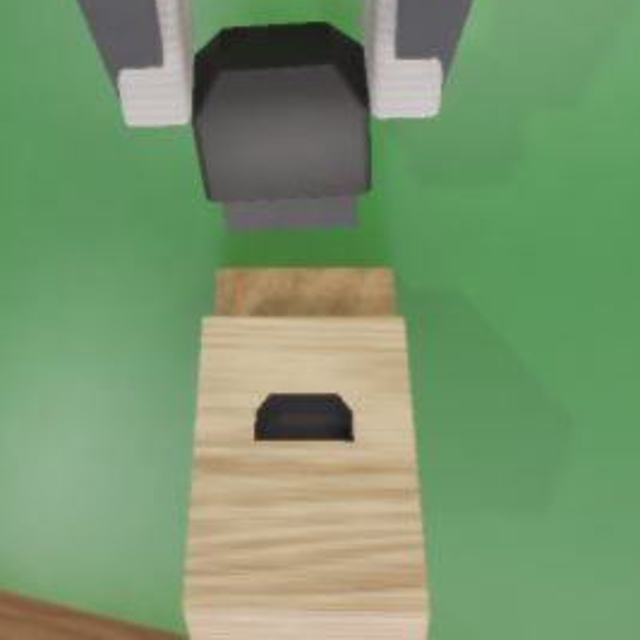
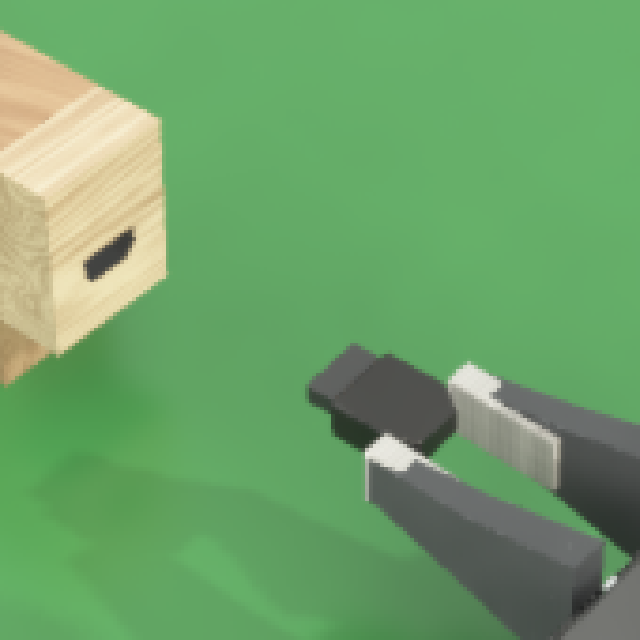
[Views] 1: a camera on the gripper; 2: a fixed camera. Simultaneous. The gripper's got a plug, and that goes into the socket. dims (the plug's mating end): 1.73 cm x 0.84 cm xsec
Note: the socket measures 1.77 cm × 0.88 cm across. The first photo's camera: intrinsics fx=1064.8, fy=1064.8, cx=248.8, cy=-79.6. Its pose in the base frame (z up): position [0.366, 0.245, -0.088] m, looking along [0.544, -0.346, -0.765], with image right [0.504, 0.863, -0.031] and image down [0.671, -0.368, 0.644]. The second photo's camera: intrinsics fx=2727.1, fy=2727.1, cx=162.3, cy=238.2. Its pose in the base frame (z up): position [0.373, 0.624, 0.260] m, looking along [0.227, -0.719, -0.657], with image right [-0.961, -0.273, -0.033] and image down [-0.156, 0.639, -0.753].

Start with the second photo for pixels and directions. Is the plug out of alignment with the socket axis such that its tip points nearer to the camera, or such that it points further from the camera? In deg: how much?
Nearer, 1°

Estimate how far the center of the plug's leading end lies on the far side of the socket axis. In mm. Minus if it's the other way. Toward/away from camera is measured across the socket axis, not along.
-3

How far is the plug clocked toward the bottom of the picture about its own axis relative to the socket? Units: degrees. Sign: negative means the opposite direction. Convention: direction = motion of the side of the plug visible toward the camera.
2

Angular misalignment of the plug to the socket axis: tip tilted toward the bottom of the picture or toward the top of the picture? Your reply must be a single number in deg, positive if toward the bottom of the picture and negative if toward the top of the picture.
1
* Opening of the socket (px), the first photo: (303, 416)
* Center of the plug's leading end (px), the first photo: (291, 203)
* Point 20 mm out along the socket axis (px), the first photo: (301, 361)
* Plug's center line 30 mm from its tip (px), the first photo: (275, 52)
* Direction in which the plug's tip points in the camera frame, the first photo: [0.09, 0.76, 0.64]
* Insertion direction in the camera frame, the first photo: [0.06, 0.76, 0.64]
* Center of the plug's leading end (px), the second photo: (329, 376)
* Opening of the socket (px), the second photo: (109, 256)
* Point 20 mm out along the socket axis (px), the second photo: (169, 292)
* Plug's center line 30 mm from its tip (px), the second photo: (435, 435)
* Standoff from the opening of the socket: 70 mm
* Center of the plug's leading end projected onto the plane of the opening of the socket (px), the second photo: (109, 244)
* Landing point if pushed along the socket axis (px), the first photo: (303, 437)

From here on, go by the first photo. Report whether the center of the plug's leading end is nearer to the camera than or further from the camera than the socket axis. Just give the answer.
Nearer

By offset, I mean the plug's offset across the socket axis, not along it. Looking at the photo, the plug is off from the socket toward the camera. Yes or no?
Yes
